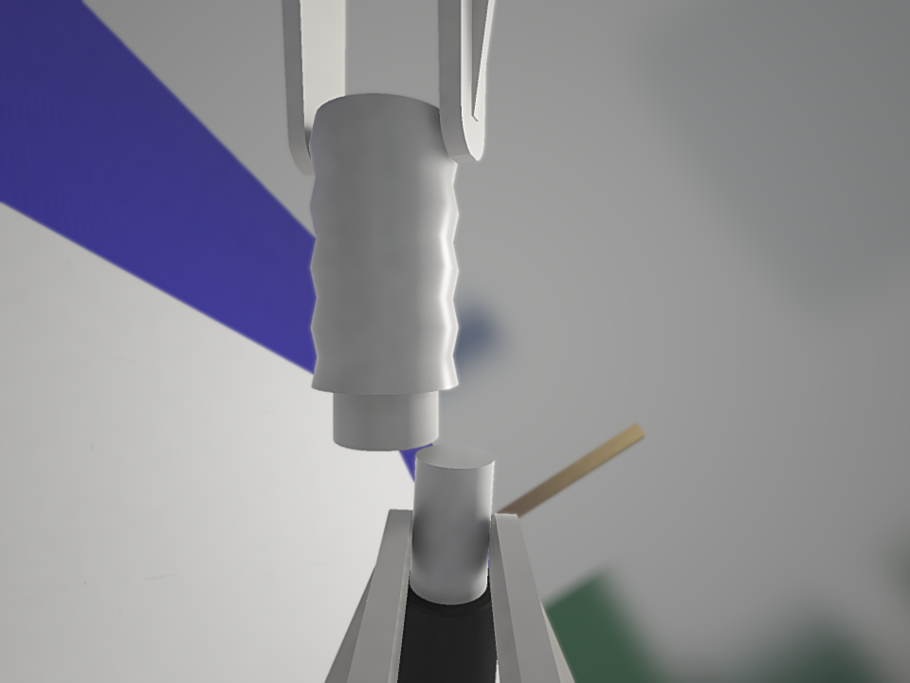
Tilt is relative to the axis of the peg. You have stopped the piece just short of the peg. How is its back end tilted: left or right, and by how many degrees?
Left, 3°
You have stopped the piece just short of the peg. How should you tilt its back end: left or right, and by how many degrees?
Right, 3°
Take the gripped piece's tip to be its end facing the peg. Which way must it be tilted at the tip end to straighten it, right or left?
left
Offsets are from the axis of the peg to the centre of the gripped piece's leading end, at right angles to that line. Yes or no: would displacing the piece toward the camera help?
Yes
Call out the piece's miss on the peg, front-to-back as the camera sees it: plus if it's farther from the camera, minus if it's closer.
+7 mm
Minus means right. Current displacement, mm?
16 mm
